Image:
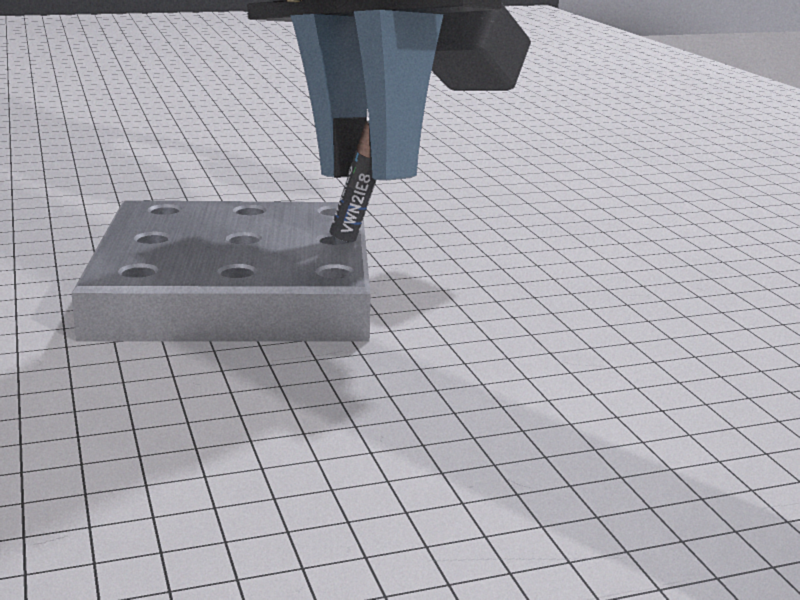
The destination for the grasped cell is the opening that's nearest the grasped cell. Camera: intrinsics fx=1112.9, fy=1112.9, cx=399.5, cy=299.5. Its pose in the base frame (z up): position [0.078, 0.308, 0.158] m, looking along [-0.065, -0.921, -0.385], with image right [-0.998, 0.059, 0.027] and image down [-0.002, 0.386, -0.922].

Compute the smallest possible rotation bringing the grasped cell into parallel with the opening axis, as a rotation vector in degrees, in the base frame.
[1, 17, 0]
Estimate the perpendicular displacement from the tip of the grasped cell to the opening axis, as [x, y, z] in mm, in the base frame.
[2.9, -1.6, 0.0]
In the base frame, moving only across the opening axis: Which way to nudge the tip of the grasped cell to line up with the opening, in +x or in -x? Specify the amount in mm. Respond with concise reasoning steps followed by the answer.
Move right ≈ -2.9 mm, along [-1.00, 0.01, 0.00]
Move away from the camera ≈ 1.6 mm, along [-0.01, -1.00, 0.00]
x: -2.9 × -1.0 + 1.6 × -0.01 = 2.9 mm
Answer: +x, 2.9 mm
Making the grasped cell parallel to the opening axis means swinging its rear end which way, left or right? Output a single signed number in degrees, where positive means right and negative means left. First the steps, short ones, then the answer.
Tip at (342, 236)
30 mm back along its center line: (367, 161)
If it were straight, that would be at (343, 157)
The difference has a component of 24.7 px right
At about 2.79 px/mm, that's 24.7 / 2.79 = 8.9 mm
Its rear end leans asin(8.9 / 30) = 17° that way, so its tip points left
Answer: -17
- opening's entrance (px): (334, 238)
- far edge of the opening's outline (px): (334, 233)
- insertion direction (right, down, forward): [-0.03, 0.92, 0.39]
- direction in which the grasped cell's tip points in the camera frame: [-0.32, 0.87, 0.37]
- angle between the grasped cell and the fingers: 23°
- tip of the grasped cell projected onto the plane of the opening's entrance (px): (342, 240)
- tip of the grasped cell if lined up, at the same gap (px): (334, 234)
